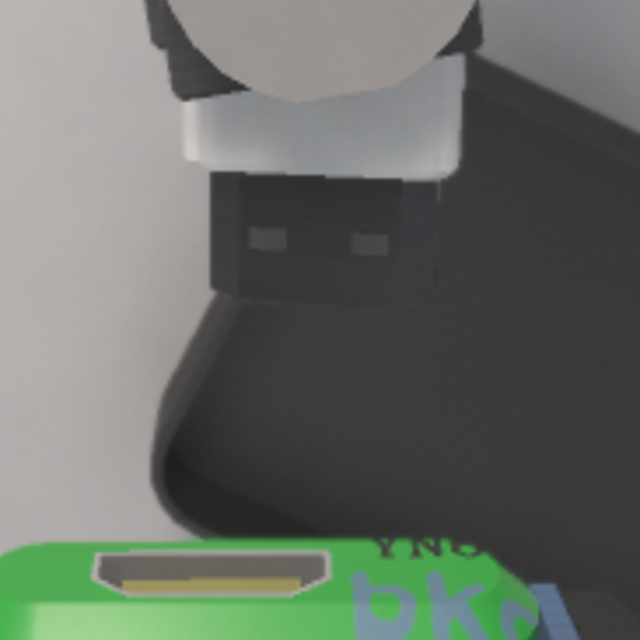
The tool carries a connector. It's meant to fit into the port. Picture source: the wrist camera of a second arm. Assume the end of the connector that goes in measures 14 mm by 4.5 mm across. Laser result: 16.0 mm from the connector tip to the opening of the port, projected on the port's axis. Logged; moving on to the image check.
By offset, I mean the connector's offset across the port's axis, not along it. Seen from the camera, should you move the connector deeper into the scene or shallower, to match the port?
Shallower
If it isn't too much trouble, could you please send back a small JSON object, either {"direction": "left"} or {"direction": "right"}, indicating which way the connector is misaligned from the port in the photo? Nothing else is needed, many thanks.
{"direction": "right"}
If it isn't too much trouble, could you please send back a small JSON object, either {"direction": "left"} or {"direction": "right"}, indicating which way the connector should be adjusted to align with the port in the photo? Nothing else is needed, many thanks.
{"direction": "left"}
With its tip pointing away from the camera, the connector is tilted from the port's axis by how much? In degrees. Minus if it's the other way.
-1
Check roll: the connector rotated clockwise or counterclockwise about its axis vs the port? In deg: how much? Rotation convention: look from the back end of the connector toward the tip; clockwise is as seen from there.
Clockwise, 7°
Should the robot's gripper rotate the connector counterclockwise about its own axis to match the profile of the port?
Yes
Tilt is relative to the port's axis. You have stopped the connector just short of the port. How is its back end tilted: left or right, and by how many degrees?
Right, 2°
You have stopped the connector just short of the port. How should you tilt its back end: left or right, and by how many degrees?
Left, 2°
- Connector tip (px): (320,295)
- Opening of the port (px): (210,573)
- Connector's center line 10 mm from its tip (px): (323,141)
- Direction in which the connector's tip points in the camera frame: [0.01, 0.96, 0.27]
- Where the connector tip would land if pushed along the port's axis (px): (323,523)
